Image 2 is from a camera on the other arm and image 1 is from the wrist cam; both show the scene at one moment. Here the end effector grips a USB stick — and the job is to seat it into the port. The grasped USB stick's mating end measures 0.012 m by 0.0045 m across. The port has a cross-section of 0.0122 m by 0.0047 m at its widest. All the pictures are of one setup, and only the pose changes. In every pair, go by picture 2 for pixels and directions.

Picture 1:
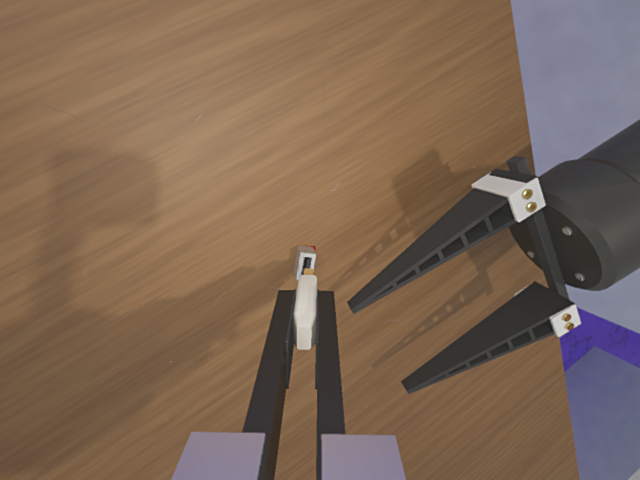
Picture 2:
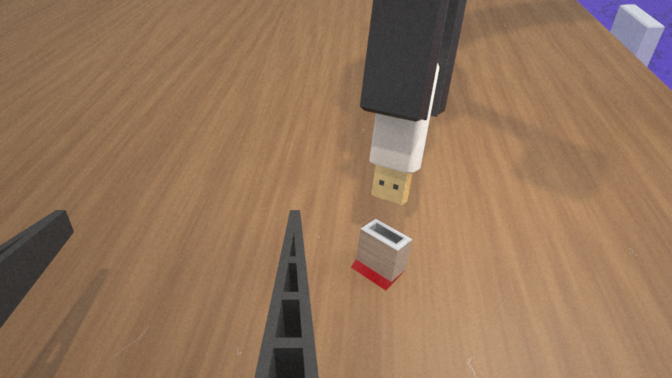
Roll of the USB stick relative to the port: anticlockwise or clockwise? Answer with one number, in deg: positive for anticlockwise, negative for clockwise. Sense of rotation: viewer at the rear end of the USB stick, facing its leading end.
+9

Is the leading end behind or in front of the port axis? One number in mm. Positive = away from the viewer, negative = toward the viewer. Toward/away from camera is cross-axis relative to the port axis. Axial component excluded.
+1.0

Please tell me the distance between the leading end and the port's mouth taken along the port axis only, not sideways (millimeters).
14.1 mm

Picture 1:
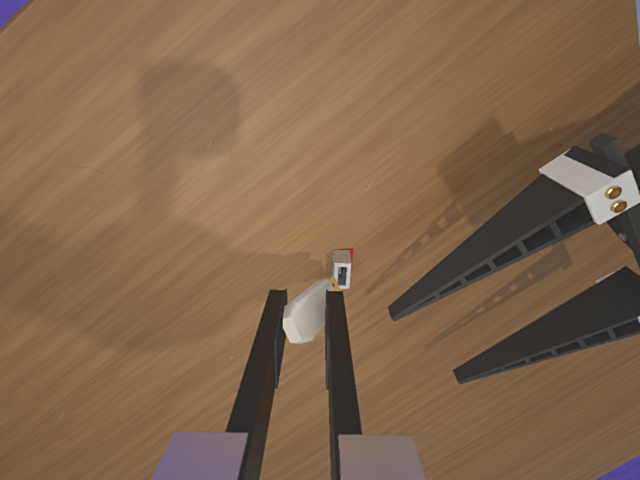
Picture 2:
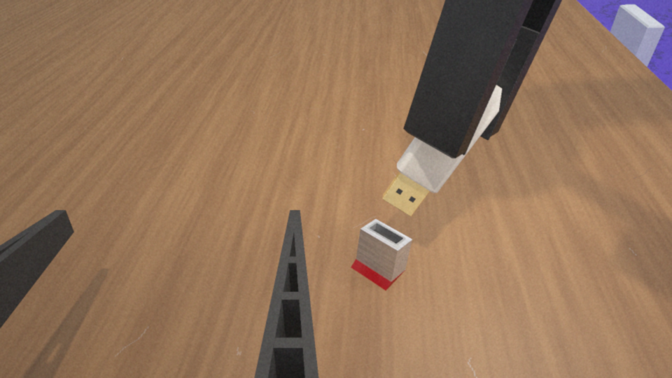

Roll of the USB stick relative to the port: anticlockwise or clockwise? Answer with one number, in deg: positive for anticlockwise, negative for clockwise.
+31

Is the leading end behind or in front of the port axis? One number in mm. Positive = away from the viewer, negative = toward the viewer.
+3.6

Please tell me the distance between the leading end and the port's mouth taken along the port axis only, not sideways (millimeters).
10.1 mm

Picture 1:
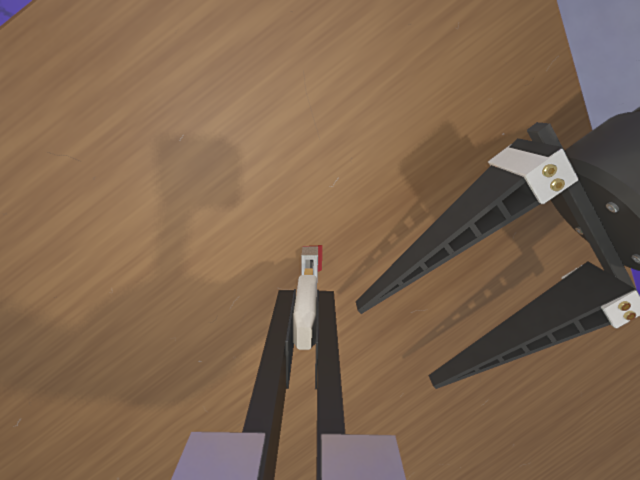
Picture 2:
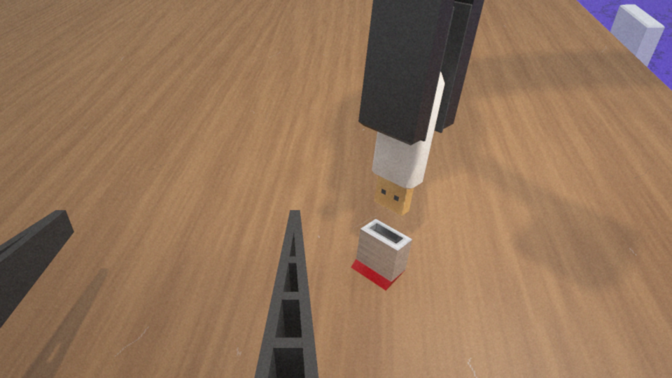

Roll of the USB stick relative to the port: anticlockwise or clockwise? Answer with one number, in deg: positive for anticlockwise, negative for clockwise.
0

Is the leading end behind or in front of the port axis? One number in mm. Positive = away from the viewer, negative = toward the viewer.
0.0

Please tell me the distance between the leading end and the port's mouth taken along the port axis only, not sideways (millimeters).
11.7 mm
